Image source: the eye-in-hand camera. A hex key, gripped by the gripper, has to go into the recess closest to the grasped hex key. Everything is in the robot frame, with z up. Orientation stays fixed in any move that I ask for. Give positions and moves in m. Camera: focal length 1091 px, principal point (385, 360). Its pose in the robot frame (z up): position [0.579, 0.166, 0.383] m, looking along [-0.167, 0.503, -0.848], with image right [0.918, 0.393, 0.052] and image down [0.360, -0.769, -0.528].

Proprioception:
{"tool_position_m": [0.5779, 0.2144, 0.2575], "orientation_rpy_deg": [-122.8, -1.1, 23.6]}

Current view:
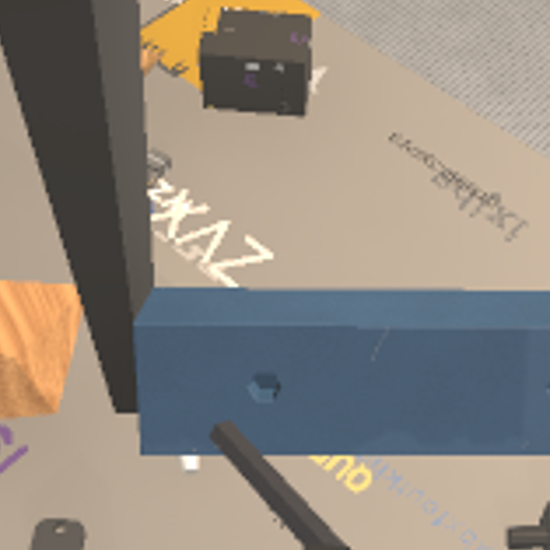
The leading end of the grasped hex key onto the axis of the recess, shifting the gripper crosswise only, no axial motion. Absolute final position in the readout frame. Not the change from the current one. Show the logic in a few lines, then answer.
Now at [0.5779, 0.2144, 0.2575]
Move by [0.0047, 0.0017, -0.0004]
x: 0.5779 + 0.0047 = 0.5826
y: 0.2144 + 0.0017 = 0.2161
z: 0.2575 - 0.0004 = 0.2571
Final answer: [0.5826, 0.2161, 0.2571]

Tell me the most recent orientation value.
[-122.8, -1.1, 23.6]
